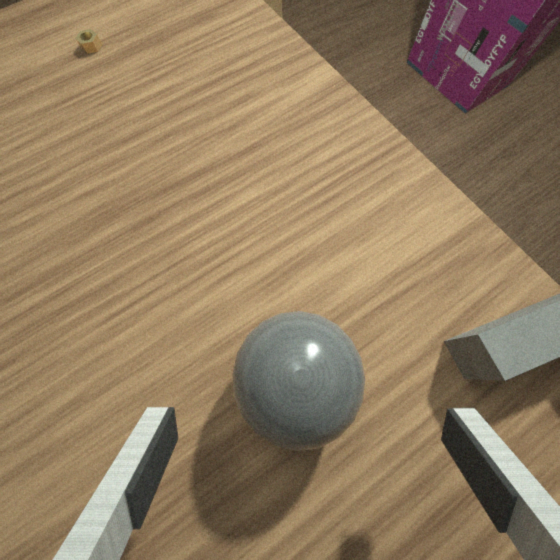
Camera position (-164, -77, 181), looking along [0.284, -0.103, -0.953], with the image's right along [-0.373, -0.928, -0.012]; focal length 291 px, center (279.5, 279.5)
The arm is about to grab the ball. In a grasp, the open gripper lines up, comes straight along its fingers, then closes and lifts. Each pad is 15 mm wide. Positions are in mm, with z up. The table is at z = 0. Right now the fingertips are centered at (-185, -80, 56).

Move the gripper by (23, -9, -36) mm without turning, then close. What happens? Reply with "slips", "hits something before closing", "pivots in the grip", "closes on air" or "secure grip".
secure grip
